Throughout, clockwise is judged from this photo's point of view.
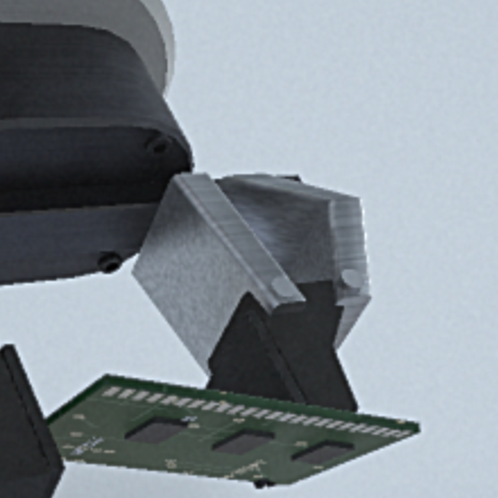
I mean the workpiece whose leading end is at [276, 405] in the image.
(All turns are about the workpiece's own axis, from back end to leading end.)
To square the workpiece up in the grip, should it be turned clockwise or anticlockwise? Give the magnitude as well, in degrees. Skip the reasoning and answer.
anticlockwise, 17.9 degrees
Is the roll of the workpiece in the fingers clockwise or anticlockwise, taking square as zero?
clockwise
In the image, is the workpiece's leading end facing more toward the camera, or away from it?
toward
